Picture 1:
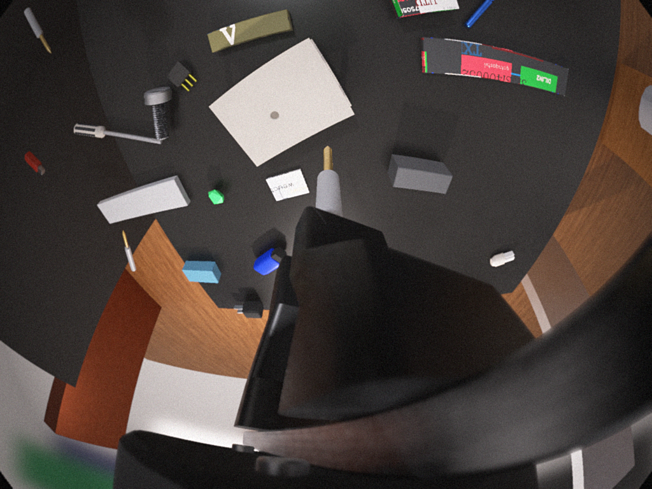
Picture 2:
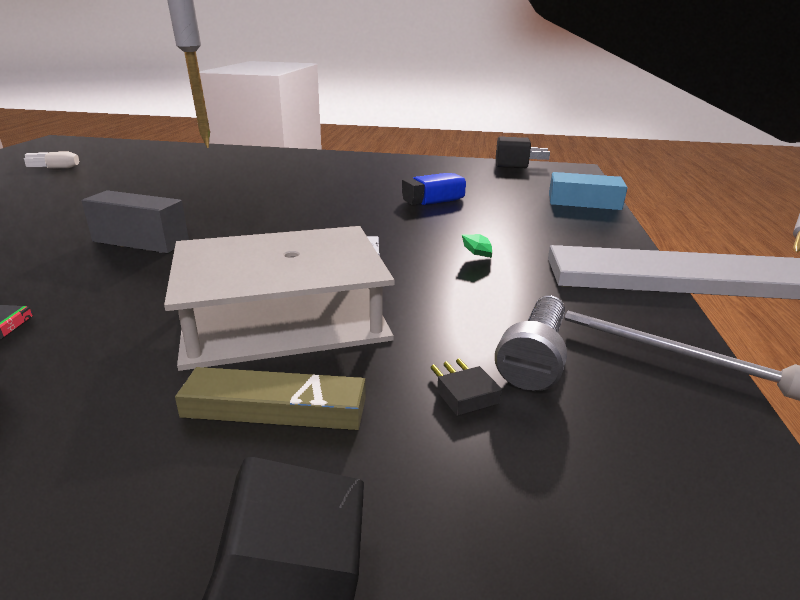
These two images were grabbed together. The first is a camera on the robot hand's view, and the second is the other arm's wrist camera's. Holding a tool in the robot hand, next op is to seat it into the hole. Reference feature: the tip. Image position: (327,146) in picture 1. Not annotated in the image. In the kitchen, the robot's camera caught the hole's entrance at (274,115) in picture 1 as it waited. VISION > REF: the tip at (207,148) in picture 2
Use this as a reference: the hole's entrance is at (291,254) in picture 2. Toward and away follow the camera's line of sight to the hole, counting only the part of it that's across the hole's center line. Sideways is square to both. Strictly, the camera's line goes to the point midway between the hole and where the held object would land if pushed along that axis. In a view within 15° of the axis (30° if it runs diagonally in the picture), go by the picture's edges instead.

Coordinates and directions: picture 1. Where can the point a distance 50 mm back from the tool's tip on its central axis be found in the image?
(328,197)

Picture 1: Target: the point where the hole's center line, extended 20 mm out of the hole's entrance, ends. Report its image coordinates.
(267,124)

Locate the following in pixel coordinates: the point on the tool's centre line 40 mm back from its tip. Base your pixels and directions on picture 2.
(186,34)

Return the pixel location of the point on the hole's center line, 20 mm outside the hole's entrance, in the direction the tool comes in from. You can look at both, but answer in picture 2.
(287,206)

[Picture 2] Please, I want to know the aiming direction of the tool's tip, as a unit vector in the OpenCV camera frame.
[0.01, 0.86, 0.50]

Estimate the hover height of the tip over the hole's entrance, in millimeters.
38.1 mm

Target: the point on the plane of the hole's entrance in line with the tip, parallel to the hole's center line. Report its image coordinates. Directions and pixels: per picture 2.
(221,238)

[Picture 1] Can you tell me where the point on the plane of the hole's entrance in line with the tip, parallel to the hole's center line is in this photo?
(328,124)

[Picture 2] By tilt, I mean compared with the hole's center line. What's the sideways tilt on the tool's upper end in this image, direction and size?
Left, 2°

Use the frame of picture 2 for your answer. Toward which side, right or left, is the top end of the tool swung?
left

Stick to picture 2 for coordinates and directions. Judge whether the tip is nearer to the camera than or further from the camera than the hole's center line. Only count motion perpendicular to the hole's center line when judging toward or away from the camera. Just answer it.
Further

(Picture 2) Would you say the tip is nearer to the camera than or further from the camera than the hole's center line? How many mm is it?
Further, 23.1 mm

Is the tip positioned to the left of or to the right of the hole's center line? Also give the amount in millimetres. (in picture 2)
Left, 27.2 mm

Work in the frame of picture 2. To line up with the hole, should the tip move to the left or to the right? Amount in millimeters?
Right, 27.2 mm

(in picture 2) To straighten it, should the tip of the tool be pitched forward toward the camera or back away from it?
The tip should be pitched forward toward the camera.

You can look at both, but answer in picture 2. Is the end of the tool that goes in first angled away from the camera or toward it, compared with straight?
away

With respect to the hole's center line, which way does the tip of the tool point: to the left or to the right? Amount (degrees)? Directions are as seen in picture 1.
0 degrees

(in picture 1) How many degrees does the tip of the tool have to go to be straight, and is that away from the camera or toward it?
3°, toward the camera
